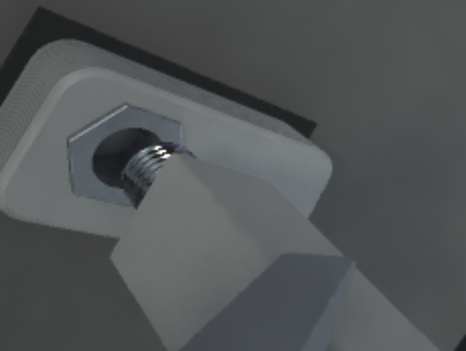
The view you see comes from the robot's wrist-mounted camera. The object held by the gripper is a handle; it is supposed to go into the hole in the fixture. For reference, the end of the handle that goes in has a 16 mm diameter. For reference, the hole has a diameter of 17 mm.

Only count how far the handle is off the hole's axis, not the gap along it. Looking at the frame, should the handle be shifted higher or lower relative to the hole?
Lower

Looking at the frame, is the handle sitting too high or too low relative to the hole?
Too high
